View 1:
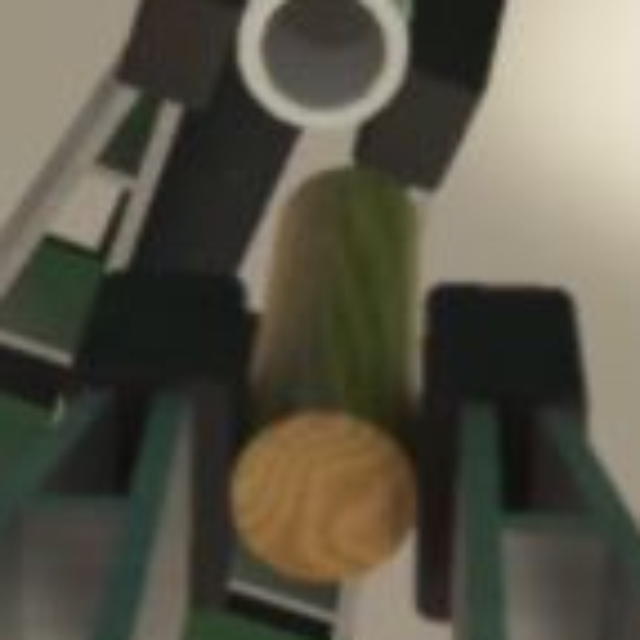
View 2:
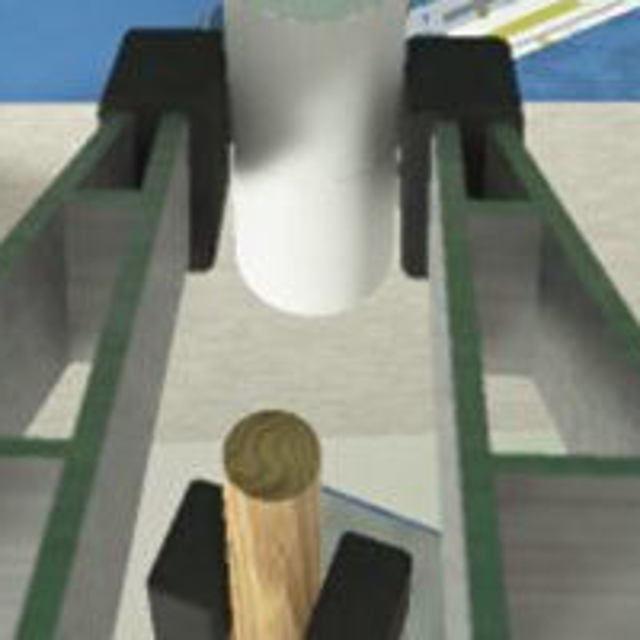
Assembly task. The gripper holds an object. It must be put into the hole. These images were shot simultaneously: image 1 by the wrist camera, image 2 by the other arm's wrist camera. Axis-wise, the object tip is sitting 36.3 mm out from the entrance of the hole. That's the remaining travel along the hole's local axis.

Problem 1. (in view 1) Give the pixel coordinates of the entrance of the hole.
(322, 48)
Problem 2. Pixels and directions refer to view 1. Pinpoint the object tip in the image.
(349, 234)
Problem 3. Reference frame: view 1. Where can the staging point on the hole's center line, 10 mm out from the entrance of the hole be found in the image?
(317, 83)
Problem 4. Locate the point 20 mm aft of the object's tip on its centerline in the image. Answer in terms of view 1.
(339, 343)
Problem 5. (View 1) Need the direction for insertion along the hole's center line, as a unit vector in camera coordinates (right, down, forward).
[0.04, -0.32, 0.95]
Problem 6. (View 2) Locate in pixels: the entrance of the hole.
(315, 246)
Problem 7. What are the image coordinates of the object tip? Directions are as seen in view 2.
(272, 454)
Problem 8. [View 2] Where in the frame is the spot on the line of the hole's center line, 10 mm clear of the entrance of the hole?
(314, 305)
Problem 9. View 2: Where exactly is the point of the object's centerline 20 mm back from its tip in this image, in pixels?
(274, 540)
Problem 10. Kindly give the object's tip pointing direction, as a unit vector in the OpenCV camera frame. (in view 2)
[0.00, -0.71, -0.70]
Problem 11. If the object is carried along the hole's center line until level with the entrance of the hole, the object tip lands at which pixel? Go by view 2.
(265, 263)
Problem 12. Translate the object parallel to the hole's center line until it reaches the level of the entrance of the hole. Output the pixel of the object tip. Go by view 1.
(363, 86)
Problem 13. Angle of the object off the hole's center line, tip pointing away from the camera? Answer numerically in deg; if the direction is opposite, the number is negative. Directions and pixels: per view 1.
0
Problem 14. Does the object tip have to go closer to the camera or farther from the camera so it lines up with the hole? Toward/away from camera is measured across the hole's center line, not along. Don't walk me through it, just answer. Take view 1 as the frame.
Closer
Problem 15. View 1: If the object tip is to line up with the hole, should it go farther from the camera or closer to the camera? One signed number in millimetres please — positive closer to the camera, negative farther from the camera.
3
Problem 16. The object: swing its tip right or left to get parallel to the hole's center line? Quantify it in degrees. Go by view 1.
0°
